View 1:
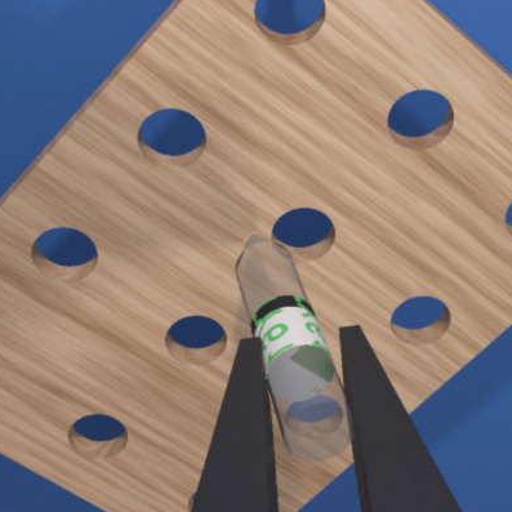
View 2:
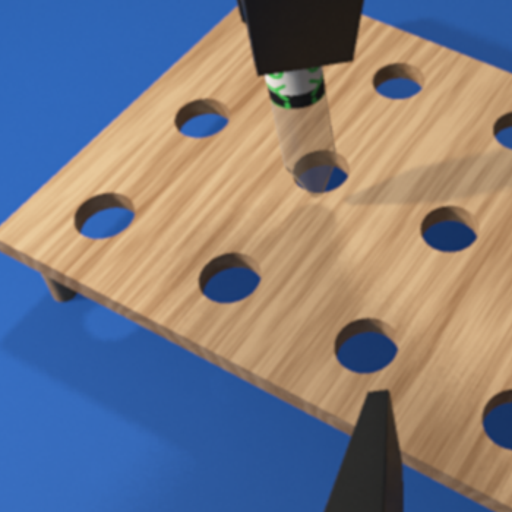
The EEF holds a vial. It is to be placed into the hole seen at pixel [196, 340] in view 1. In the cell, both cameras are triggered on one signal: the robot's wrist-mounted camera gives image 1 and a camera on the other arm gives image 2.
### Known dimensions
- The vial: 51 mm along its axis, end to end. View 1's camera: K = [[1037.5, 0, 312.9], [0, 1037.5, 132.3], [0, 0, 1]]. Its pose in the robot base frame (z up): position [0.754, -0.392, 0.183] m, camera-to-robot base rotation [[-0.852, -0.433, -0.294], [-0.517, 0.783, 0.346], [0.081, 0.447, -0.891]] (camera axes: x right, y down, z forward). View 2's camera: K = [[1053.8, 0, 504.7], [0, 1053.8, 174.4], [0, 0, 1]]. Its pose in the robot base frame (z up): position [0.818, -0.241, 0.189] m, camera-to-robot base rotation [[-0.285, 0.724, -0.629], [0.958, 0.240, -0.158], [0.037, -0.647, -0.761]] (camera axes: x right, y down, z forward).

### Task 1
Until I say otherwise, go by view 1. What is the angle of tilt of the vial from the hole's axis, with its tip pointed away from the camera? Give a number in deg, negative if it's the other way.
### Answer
1.3

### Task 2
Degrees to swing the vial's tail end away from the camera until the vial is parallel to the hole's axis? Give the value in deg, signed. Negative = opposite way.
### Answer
1.3

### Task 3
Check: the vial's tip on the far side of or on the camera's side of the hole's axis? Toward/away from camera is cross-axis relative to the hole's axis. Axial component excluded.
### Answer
Camera's side

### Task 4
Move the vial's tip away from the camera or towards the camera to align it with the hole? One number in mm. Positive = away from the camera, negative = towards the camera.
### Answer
24.7

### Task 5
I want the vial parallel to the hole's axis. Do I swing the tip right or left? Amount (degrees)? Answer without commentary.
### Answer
8.2° right

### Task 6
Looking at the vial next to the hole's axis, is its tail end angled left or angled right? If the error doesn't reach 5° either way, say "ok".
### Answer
Right
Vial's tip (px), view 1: (255, 239)
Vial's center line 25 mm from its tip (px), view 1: (282, 321)
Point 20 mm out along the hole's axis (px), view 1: (193, 412)
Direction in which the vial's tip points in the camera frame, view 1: [-0.22, -0.42, 0.88]
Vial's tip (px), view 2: (316, 193)
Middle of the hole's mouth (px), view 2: (449, 228)
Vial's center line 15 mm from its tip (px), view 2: (305, 135)
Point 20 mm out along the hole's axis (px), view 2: (449, 162)
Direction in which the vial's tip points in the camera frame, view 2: [0.02, 0.74, 0.67]
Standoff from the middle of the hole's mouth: 3.7 mm
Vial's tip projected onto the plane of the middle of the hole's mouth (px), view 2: (318, 205)
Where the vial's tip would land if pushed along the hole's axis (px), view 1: (254, 228)

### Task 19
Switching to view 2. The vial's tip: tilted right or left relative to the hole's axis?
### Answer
Right
